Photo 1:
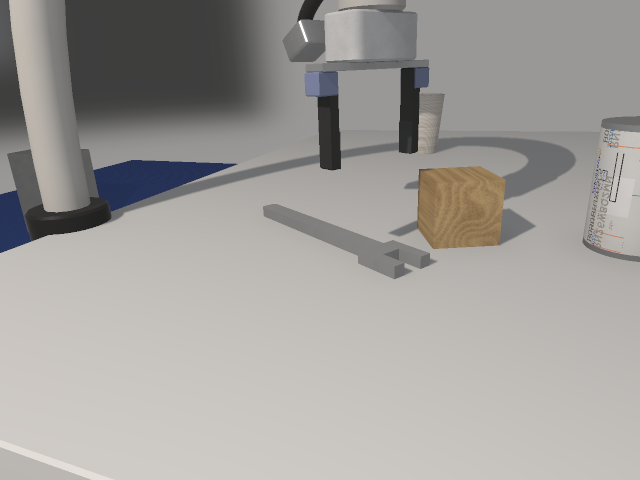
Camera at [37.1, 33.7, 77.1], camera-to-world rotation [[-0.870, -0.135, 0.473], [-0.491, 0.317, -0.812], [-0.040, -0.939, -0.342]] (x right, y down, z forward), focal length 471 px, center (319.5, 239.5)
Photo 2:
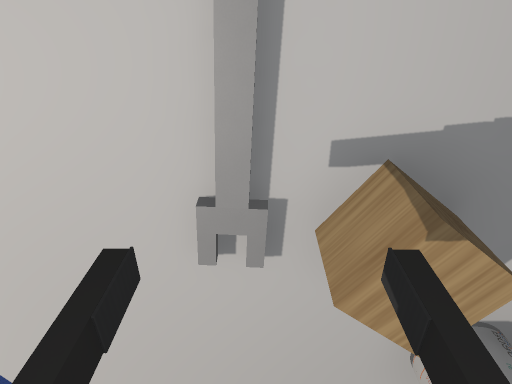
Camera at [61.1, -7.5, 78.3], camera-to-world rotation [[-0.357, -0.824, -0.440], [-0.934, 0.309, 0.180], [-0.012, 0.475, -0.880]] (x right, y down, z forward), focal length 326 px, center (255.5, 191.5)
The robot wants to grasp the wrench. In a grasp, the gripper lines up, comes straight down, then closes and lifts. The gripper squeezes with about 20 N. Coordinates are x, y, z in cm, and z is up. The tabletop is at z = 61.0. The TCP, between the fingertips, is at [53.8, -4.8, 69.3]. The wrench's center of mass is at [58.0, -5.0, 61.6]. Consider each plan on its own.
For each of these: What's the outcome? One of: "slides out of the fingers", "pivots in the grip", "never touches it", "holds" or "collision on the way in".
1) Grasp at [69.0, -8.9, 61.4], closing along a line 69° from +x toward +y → pivots in the grip
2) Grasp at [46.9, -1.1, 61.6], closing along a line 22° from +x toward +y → collision on the way in
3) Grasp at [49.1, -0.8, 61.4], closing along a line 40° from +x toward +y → pivots in the grip
